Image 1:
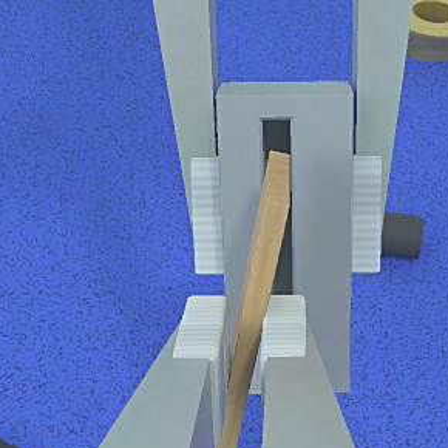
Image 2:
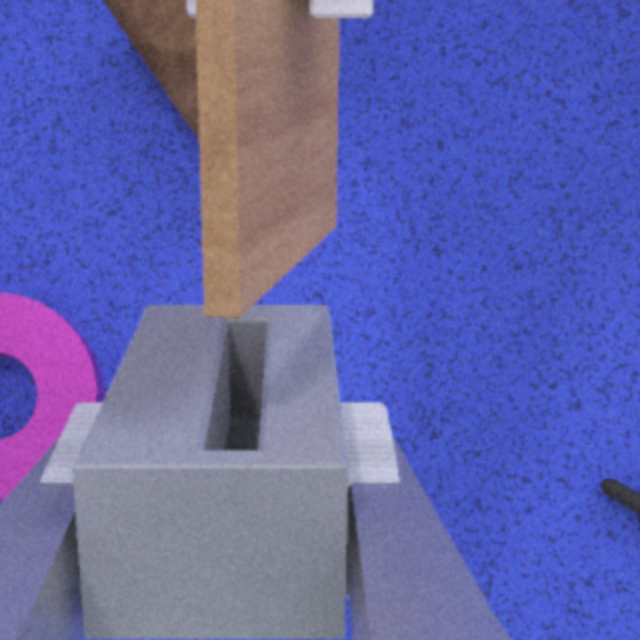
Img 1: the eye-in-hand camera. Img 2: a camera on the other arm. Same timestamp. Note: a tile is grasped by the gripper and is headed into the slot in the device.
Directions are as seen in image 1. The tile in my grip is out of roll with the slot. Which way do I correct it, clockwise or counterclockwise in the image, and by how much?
Counterclockwise, by 13°.
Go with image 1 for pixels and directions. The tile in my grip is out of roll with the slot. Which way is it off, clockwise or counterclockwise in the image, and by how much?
Clockwise, by 13°.
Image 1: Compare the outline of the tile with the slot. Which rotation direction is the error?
Clockwise
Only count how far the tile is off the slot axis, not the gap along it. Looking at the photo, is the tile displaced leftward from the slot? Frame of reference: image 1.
Yes
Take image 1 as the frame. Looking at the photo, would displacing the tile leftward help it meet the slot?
No
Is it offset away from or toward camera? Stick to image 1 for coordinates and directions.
Away
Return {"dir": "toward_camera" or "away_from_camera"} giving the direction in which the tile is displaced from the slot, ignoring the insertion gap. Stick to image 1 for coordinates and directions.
{"dir": "away_from_camera"}
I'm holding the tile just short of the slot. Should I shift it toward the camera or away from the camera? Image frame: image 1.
I should shift it toward the camera.
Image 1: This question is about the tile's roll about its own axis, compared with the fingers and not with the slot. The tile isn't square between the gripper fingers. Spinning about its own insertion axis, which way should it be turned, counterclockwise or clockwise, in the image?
counterclockwise
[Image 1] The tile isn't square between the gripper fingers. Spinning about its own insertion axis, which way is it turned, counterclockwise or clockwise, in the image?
clockwise
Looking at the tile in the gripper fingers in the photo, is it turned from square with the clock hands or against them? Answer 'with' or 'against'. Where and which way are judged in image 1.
with
